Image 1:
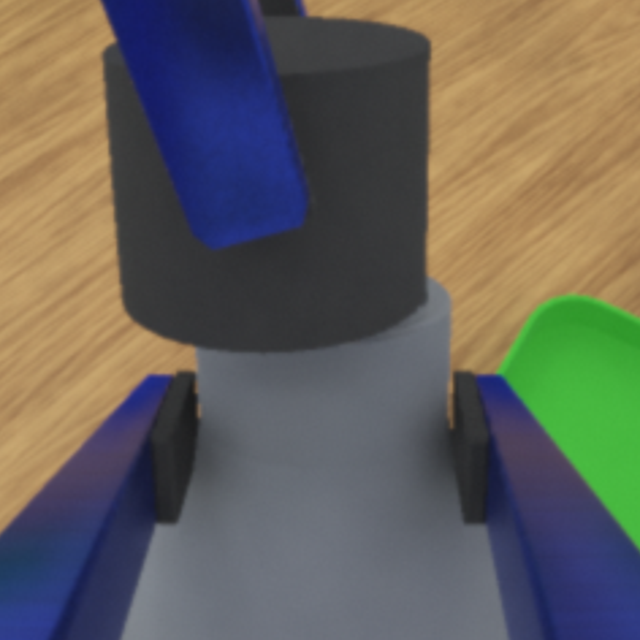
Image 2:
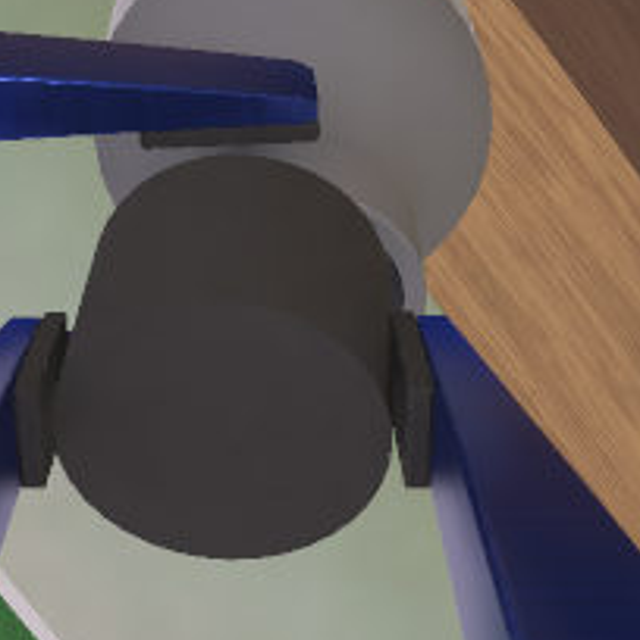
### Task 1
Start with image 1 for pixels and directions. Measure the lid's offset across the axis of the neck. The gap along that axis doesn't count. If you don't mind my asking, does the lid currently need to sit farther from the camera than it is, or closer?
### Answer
farther

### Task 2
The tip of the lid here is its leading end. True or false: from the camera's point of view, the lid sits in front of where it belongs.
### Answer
True

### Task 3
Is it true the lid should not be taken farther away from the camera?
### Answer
No

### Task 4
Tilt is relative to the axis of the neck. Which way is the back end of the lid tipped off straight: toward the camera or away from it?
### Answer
The back end is tipped toward the camera.

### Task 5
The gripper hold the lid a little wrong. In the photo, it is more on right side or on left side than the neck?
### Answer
Left side
